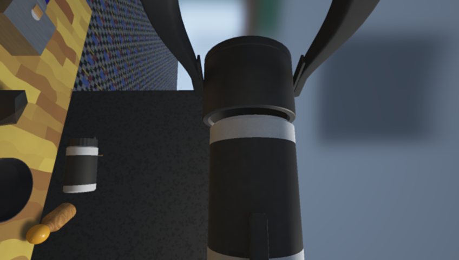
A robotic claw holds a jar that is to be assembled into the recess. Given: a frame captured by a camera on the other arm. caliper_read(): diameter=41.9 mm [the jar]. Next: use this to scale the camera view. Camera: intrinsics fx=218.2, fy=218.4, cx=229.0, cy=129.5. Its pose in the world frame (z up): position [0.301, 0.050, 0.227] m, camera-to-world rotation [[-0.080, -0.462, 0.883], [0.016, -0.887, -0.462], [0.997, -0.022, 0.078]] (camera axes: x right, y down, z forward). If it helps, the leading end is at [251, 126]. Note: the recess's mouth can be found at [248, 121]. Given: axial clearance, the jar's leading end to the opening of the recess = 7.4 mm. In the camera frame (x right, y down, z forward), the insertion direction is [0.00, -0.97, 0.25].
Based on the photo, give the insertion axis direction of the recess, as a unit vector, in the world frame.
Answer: [0.66, 0.75, 0.04]
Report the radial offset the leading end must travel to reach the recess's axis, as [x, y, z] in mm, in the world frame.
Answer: [12.1, -10.8, 1.2]
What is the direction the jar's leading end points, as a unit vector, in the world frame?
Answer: [0.66, 0.75, 0.04]
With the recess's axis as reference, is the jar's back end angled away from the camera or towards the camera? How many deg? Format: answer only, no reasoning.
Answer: 0 deg
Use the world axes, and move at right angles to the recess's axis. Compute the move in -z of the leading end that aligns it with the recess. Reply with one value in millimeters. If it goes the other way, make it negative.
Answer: -1.2
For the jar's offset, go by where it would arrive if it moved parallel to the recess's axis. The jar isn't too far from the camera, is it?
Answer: No, it isn't.
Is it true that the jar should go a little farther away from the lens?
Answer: Yes
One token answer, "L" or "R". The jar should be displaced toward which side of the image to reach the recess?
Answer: L
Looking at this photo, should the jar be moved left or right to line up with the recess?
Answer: It should be moved left.
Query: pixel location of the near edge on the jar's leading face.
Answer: [251, 114]
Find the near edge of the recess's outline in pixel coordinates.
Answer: [247, 108]
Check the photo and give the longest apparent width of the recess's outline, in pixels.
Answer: 77
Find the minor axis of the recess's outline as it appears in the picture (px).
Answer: 22
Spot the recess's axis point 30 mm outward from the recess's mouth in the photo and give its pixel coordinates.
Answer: [249, 173]
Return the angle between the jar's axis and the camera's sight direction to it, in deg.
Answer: 75
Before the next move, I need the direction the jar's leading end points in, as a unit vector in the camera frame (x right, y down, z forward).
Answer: [0.00, -0.97, 0.25]
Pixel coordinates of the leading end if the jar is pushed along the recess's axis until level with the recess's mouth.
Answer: [250, 112]
